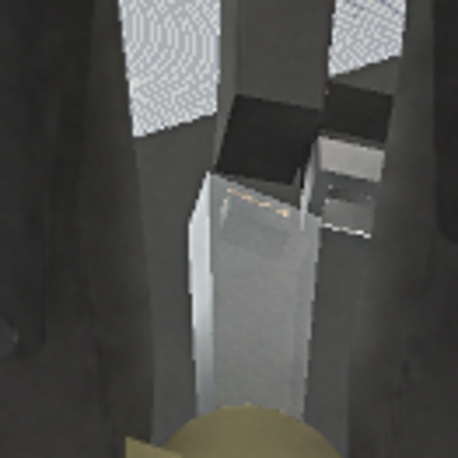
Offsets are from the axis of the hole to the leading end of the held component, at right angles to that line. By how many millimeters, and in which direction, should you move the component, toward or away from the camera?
2.4 mm away from the camera

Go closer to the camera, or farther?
Farther.

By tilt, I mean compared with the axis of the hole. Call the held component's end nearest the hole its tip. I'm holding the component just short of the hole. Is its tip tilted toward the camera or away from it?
Away from the camera.

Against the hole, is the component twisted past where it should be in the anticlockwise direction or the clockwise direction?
clockwise

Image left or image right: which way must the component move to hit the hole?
Image right

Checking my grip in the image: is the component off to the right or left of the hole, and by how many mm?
Left, 10.8 mm

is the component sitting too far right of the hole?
no
